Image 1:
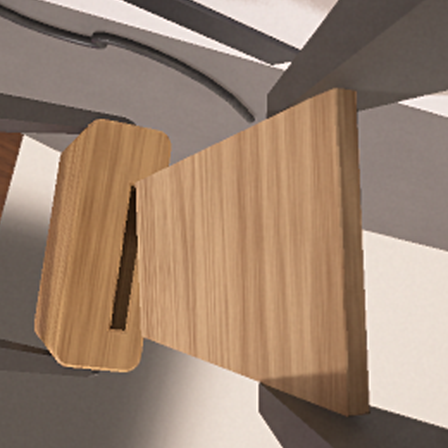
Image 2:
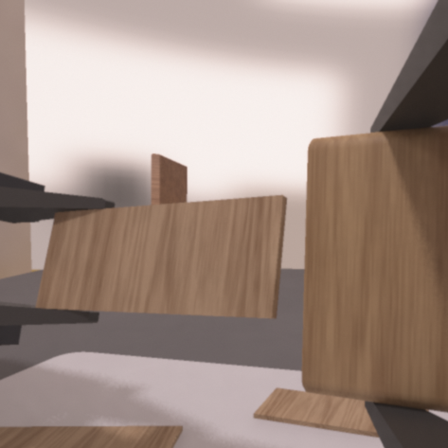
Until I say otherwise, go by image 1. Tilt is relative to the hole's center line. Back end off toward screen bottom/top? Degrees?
Toward screen top, 2°

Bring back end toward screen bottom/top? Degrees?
Toward screen bottom, 2°

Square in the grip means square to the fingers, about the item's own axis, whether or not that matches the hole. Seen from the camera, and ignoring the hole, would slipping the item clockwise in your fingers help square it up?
Yes

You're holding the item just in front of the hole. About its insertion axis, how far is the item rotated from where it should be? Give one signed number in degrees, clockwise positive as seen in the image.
-10°

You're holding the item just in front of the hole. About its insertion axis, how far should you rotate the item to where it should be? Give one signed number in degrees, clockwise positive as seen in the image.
+10°

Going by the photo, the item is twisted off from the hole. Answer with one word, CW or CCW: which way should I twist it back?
CW
